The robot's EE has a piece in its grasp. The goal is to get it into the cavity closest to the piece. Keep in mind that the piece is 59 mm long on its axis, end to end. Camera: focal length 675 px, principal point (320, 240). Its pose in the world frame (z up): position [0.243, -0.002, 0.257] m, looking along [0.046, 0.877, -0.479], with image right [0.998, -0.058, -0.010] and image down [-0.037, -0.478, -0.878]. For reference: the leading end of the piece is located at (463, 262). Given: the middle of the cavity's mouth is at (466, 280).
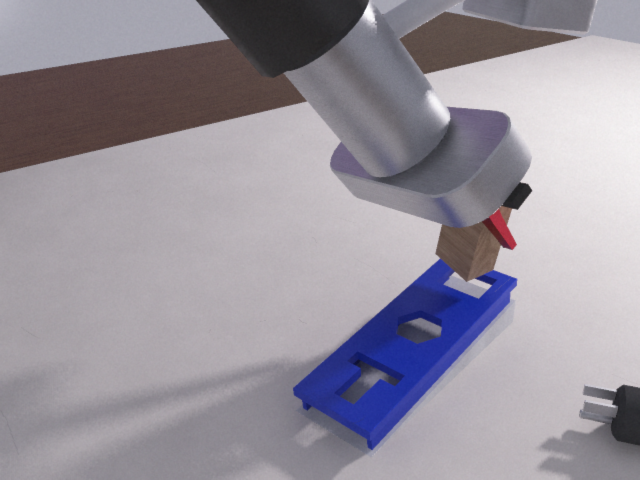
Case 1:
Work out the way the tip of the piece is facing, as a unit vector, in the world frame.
[-0.06, 0.20, -0.98]

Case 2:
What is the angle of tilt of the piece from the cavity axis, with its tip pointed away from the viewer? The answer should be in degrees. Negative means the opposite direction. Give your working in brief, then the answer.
If it were straight, the piece would be seen about 55° from end-on
It's seen about 50° from end-on
Its rear end leans 55 - 50 = 5° toward the viewer, so its tip points away from the viewer
=> 5

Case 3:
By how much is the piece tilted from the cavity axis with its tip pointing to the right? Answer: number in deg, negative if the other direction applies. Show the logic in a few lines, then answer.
Tip at (463, 262)
20 mm back along its center line: (470, 237)
If it were straight, that would be at (465, 235)
The difference has a component of 5.6 px to the right
At about 1.72 px/mm, that's 5.6 / 1.72 = 3.3 mm
Its rear end leans asin(3.3 / 20) = 9° that way, so its tip points to the left
=> -9

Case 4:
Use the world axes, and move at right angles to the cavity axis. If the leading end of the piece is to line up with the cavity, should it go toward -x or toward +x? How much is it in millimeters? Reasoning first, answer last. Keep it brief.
Move to the right ≈ 2.2 mm, along [0.96, -0.26, 0.05]
Move away from the viewer ≈ -0.5 mm, along [0.26, 0.96, 0.10]
x: 2.2 × 0.96 + -0.5 × 0.26 = 2.0 mm
=> +x, 2.0 mm

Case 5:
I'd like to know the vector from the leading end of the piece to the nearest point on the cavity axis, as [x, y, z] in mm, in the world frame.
[2.0, -1.1, 0.1]

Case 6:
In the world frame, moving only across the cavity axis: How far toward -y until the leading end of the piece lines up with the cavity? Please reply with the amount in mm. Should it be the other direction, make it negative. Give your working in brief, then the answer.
Move to the right ≈ 2.2 mm, along [0.96, -0.26, 0.05]
Move away from the viewer ≈ -0.5 mm, along [0.26, 0.96, 0.10]
y: 2.2 × -0.26 + -0.5 × 0.96 = -1.1 mm
=> 1.1

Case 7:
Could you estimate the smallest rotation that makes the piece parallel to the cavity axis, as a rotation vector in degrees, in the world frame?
[-7, -8, -1]

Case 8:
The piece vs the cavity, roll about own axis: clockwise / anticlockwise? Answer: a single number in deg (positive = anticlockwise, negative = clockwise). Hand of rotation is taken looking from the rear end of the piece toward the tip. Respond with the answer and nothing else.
-17

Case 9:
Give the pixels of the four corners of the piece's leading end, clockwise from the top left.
(435, 254), (461, 243), (493, 270), (466, 282)

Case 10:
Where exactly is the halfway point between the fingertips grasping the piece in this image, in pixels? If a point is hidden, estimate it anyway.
(481, 237)

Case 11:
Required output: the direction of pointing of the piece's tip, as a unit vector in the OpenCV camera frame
[-0.06, 0.76, 0.64]

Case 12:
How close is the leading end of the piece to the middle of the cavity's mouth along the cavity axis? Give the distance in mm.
13.6 mm

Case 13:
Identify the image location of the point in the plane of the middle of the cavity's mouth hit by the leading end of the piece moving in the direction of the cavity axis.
(463, 280)
